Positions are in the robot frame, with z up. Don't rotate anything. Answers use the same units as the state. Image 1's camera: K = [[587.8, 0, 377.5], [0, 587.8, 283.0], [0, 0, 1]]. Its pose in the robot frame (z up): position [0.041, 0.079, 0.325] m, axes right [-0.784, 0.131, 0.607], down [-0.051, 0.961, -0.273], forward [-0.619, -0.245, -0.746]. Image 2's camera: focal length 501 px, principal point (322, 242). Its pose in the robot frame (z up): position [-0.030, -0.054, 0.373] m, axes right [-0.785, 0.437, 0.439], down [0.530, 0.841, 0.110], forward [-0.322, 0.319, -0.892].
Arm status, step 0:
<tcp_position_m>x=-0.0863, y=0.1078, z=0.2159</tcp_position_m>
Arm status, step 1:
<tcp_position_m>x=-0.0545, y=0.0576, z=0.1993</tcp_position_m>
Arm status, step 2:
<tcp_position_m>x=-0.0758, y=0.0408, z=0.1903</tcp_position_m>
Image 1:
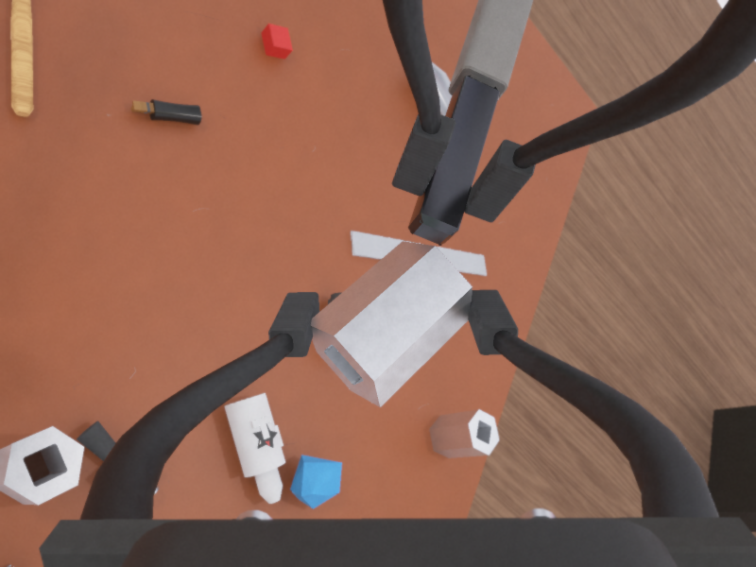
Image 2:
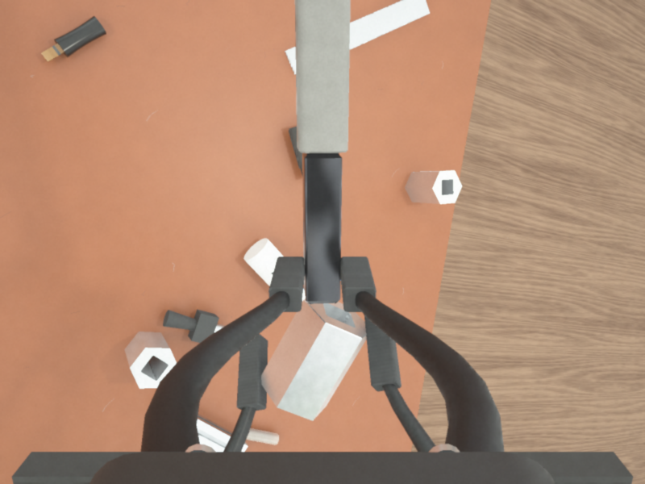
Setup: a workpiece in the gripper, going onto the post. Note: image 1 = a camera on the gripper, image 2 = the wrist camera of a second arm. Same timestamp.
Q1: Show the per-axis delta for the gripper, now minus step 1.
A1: x=-0.0213, y=-0.0168, z=-0.0090
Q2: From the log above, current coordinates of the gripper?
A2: x=-0.0758, y=0.0408, z=0.1903
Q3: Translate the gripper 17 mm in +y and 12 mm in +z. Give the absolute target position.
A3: x=-0.0758, y=0.0578, z=0.2023
